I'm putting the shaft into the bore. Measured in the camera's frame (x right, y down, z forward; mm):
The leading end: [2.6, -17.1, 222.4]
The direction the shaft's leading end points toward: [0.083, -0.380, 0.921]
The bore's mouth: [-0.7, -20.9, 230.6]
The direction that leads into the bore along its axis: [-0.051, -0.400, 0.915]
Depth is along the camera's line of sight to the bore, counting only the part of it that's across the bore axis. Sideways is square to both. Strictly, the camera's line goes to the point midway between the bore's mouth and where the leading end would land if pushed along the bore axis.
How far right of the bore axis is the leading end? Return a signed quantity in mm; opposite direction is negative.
2.7
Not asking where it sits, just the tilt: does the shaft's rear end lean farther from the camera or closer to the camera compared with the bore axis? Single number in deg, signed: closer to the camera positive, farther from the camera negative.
2
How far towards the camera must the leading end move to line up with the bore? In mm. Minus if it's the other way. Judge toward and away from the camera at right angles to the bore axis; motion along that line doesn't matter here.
0.6
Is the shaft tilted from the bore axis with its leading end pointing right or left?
Right
